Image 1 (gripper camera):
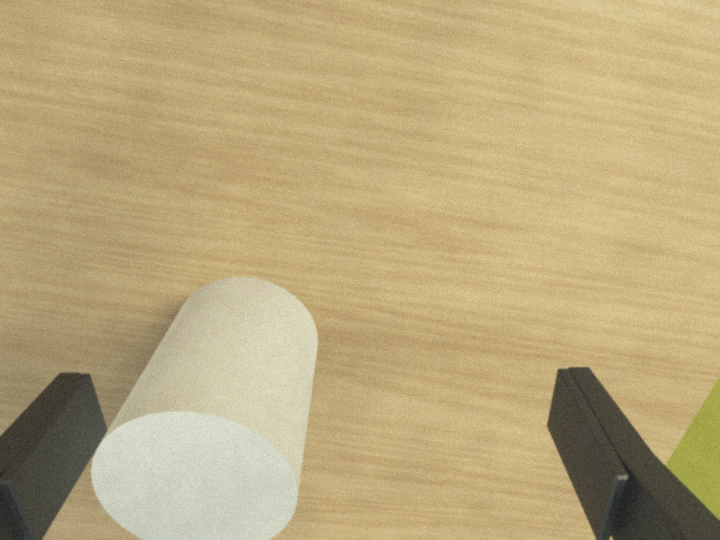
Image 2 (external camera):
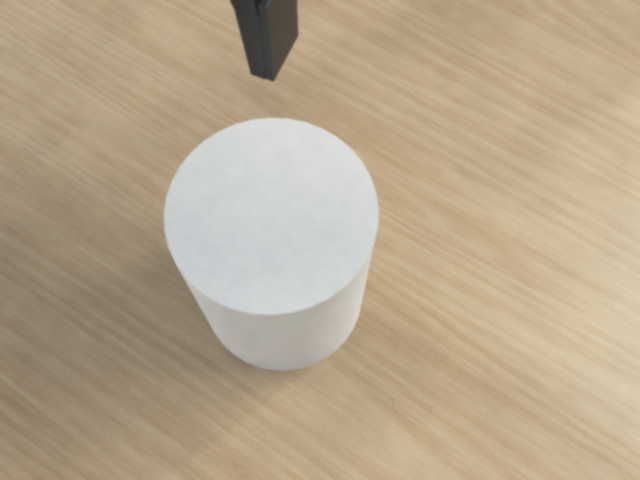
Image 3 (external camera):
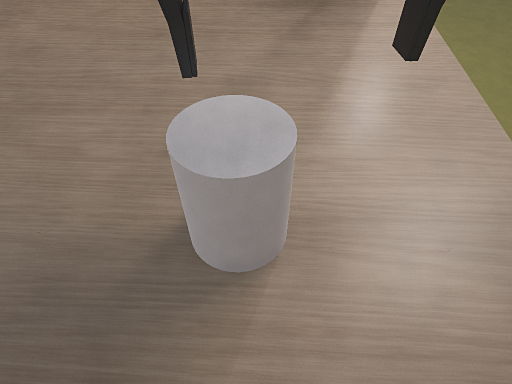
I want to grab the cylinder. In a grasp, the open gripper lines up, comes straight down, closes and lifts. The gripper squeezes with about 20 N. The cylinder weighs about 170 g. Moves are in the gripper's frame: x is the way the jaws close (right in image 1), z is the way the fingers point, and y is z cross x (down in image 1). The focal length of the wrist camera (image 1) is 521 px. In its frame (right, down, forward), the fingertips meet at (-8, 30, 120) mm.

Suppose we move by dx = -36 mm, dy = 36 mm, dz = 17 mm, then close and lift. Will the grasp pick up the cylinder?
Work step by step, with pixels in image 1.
Open fingertips: (35, 459) and (391, 455)
Their height above the table: 67 mm
Way in: clear.
The fingers overlap it by 8 mm from their tips.
Width at the pads: 56 mm
Once gripped, the pads press on it head-on.
Weight: about 170 g
Center of mass: (226, 400), 4 mm horizontally from the middle of where it's gripped
The pads can hold that.
Answer: Yes
